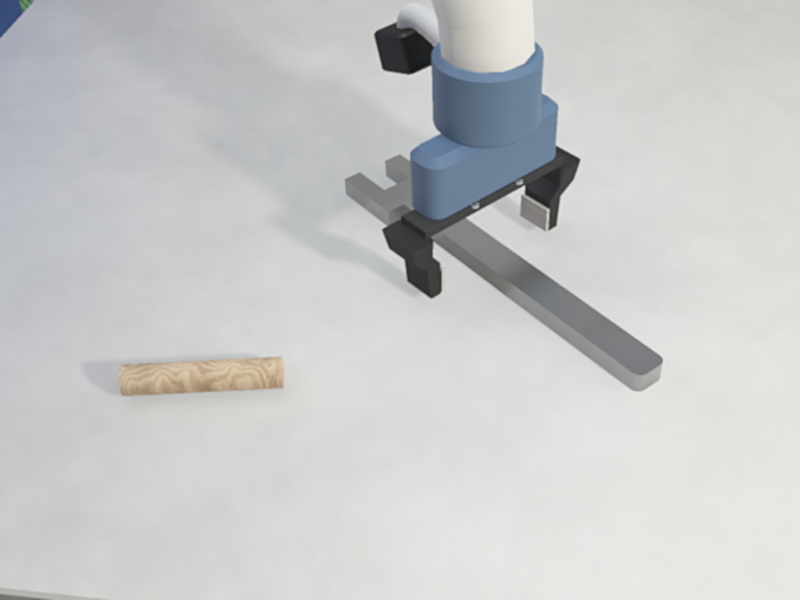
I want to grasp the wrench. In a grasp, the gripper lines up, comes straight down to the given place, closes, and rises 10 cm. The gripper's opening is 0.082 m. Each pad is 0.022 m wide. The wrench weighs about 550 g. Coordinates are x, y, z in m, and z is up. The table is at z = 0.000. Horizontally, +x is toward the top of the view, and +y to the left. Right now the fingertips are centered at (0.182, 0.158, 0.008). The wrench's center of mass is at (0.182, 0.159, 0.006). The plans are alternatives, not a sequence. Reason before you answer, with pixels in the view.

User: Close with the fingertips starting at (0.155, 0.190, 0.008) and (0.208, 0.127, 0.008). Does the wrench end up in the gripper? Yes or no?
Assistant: Open fingertips: (432, 282) and (532, 224)
Their height above the table: 0.008 m
Way in: clear.
The fingers overlap it by 0.004 m from their tips.
Width at the pads: 0.020 m
Once gripped, the pads press on it head-on.
Weight: about 550 g
Center of mass: (483, 254), 0.001 m horizontally from the middle of where it's gripped
The pads can hold that.
Answer: Yes

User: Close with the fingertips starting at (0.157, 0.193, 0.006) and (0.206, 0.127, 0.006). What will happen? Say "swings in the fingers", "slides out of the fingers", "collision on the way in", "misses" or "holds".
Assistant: Open fingertips: (426, 283) and (533, 230)
Their height above the table: 0.006 m
Way in: clear.
The fingers overlap it by 0.007 m from their tips.
Width at the pads: 0.020 m
Once gripped, the pads press on it head-on.
Weight: about 550 g
Center of mass: (483, 254), 0.000 m horizontally from the middle of where it's gripped
The pads can hold that.
Answer: holds

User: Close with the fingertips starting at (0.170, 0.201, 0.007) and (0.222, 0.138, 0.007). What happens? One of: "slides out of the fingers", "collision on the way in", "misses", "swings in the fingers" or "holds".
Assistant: Open fingertips: (413, 268) and (512, 212)
Their height above the table: 0.007 m
Way in: clear.
The fingers overlap it by 0.005 m from their tips.
Width at the pads: 0.020 m
Once gripped, the pads press on it head-on.
Weight: about 550 g
Center of mass: (483, 254), 0.017 m horizontally from the middle of where it's gripped
The pads can hold that.
Answer: holds

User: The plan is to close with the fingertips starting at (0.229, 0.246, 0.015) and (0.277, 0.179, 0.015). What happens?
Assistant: Open fingertips: (340, 201) and (443, 156)
Their height above the table: 0.015 m
Way in: clear.
Between the pads: nothing. They close 0.003 m short of it.
Answer: The fingers miss it, and close on air.

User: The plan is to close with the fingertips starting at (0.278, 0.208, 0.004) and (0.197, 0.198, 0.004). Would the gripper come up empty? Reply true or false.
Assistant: Open fingertips: (400, 170) and (418, 244)
Their height above the table: 0.004 m
Way in: a finger hits the wrench at (385, 161).
Answer: true
